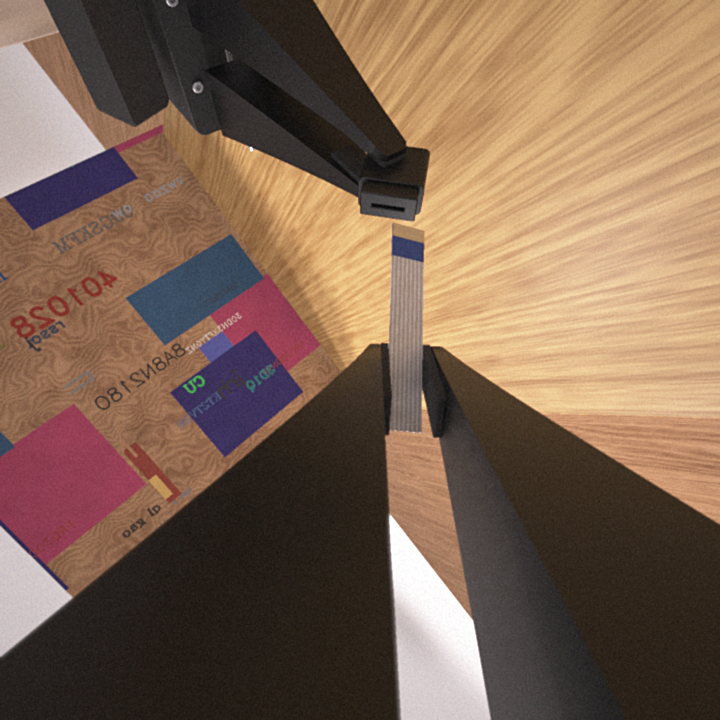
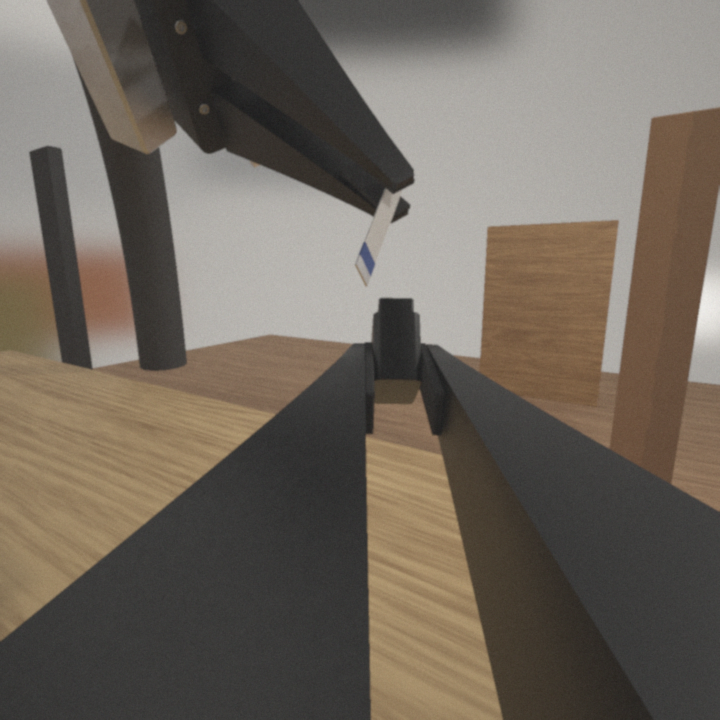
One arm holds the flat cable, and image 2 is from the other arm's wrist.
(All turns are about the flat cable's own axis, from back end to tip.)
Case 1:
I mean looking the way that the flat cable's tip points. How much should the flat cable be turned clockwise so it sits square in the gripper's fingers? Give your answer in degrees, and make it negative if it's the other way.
-22.8
